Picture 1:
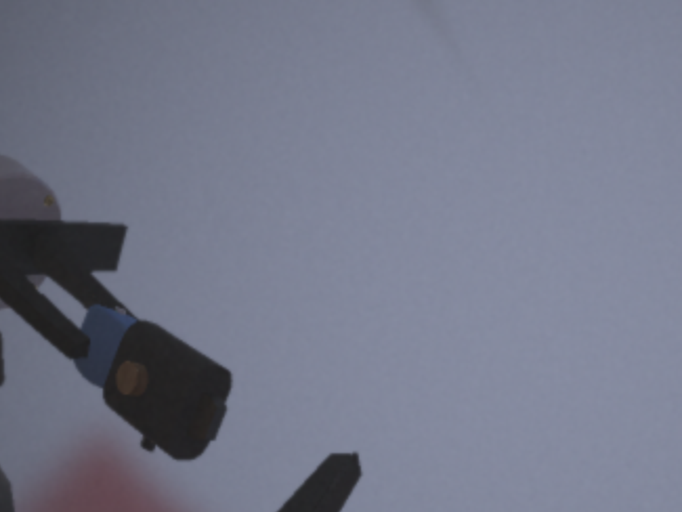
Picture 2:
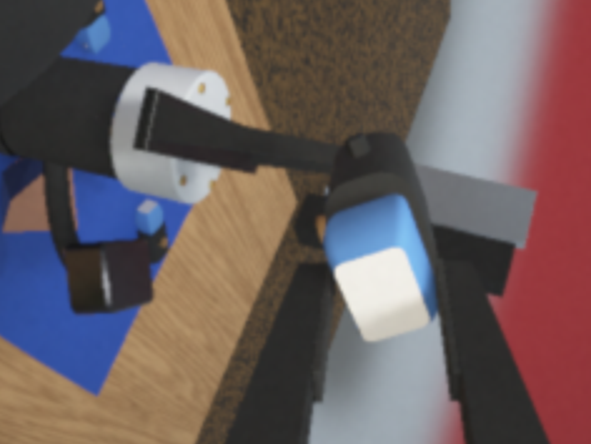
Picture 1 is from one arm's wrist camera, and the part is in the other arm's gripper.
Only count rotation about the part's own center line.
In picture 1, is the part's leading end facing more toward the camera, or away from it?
Toward
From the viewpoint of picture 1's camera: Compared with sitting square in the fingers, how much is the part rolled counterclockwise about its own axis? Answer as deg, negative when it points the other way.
-19.1
